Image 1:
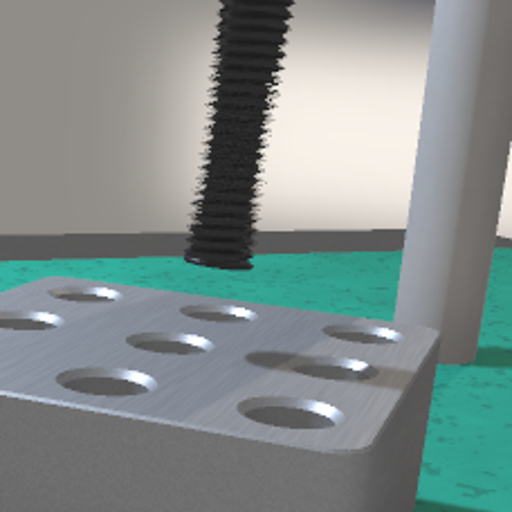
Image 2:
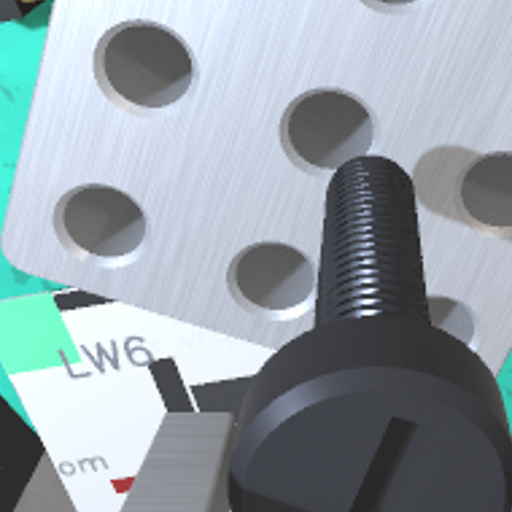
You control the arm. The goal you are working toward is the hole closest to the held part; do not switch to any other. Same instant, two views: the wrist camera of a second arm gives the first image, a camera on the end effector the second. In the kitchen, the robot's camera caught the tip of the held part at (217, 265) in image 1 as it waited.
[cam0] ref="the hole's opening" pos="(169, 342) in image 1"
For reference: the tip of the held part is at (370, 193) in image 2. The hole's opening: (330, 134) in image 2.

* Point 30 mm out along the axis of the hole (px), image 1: (177, 235)
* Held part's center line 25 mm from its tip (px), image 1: (231, 171)
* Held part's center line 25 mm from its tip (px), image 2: (371, 246)
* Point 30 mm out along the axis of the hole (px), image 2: (316, 192)
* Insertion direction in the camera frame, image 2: [0.00, -0.42, 0.91]
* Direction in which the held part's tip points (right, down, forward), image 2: [-0.07, -0.36, 0.93]
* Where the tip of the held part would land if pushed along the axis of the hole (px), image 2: (375, 148)
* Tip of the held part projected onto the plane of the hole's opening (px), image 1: (210, 348)

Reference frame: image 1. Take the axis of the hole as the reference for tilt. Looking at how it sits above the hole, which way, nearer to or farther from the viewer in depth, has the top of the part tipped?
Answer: Away from the viewer

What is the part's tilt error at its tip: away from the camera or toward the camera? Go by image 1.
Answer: The tip is off by 4° toward the camera.

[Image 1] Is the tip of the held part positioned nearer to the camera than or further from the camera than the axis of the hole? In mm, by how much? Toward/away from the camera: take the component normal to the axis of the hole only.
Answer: 3 mm nearer

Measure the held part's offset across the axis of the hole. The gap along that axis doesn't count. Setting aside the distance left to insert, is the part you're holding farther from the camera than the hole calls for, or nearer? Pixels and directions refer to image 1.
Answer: Nearer

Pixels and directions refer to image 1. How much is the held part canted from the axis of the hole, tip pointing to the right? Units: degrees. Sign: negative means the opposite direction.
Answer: -4

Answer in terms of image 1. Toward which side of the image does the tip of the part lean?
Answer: Left
